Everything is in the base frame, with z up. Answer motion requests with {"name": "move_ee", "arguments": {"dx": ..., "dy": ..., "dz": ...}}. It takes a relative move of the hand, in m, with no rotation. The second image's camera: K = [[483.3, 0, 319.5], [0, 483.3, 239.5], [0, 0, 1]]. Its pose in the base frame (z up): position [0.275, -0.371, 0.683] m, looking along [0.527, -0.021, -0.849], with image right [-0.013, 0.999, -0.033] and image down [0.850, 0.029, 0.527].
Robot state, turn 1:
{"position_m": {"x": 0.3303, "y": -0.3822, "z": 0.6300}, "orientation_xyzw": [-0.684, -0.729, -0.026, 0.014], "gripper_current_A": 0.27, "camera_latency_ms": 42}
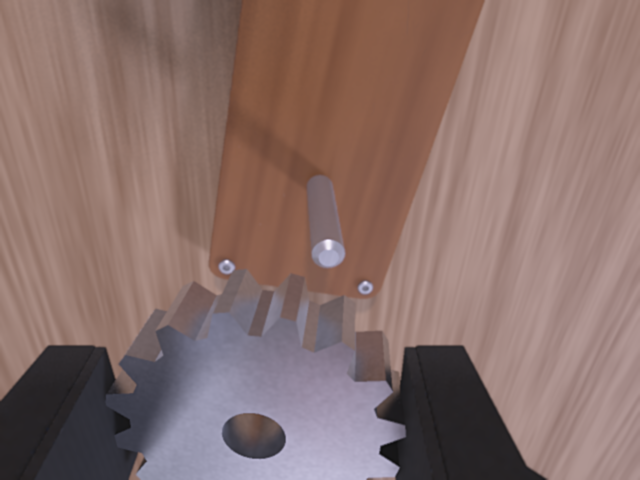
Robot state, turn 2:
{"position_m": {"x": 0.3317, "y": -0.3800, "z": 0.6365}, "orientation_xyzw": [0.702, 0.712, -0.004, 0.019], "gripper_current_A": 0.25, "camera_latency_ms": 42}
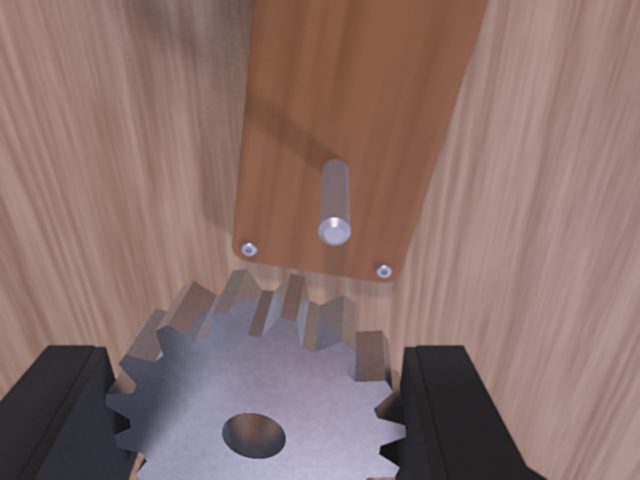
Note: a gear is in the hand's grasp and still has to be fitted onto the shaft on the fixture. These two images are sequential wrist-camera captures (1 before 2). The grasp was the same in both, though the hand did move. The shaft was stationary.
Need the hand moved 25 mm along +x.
{"name": "move_ee", "arguments": {"dx": 0.0250, "dy": 0.0000, "dz": 0.0000}}

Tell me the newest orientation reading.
[0.702, 0.712, -0.004, 0.019]
